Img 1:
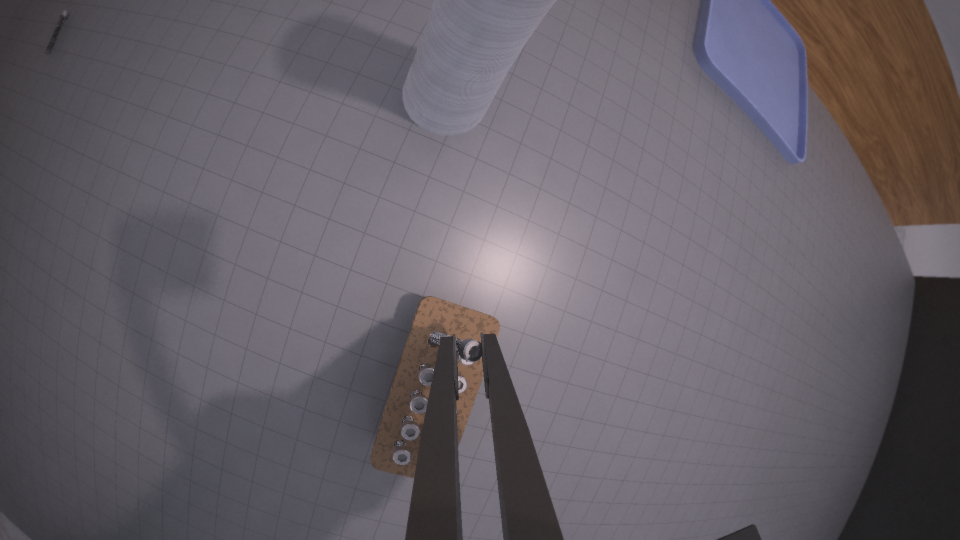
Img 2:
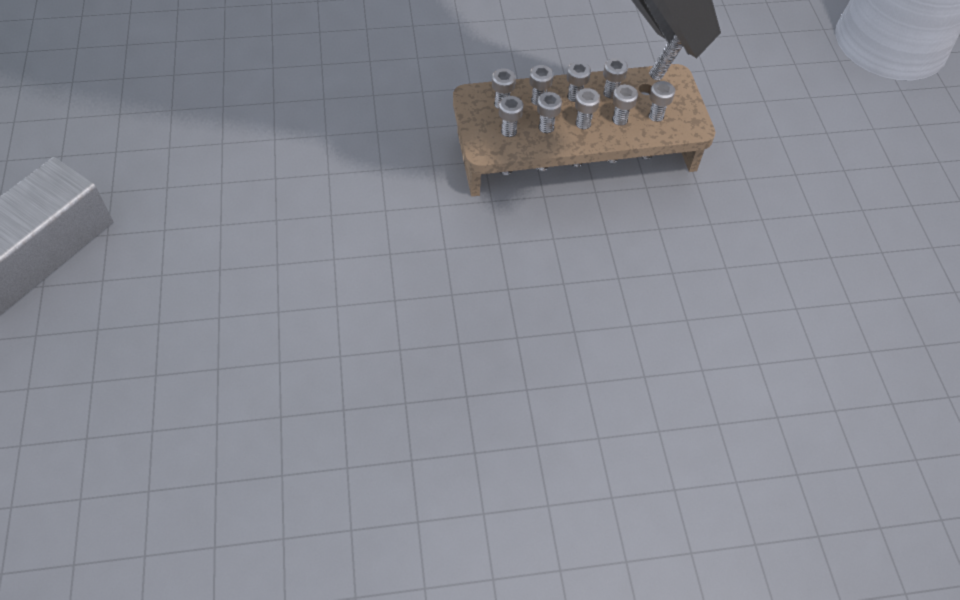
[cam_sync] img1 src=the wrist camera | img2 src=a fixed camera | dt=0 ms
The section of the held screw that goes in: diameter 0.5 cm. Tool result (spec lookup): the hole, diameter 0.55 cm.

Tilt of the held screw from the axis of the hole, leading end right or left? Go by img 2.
left
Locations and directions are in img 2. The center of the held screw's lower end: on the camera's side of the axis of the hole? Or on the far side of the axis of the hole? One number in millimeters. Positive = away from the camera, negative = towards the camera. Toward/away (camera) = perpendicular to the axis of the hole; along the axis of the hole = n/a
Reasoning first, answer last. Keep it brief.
Img 2: leading end at [656, 74], hole at [646, 89]
Img 1: leading end at [435, 336], hole at [434, 341]
Let g be the gap along the axis, d the offset away from img 2's camera, and s the offset to the right in img 2
s ≈ 2.0 mm
In img 2 it looks 5.5 mm out along the axis: 0.73 g + 0.68 d = 5.5
In img 1 it looks -1.4 mm out along the axis: 0.25 g - 0.95 d - 0.2 s = -1.4
Solving: g = 5.3 mm, d = 2.4 mm
Final answer: 2.4
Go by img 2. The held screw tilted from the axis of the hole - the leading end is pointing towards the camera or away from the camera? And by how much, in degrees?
away, 11°
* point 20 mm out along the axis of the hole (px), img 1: [441, 352]
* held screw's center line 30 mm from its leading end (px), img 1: [471, 350]
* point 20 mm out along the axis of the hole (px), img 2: [657, 44]
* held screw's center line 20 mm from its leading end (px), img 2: [678, 40]
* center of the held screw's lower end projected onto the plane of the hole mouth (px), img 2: [653, 85]
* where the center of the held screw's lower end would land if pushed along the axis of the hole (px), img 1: [433, 334]
